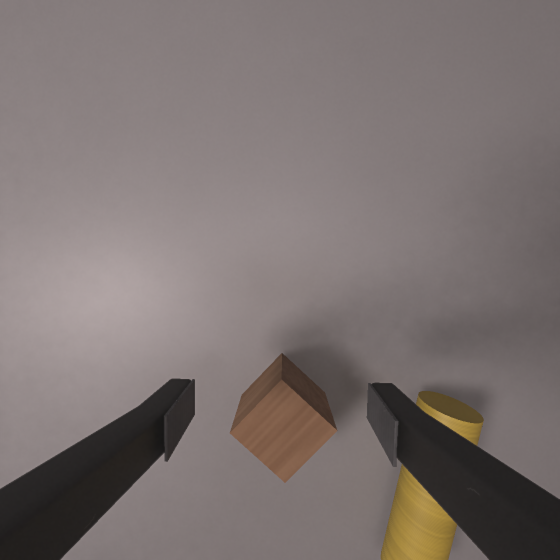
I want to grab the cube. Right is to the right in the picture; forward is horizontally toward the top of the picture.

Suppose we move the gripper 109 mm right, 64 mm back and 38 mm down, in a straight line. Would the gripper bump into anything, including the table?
Yes.
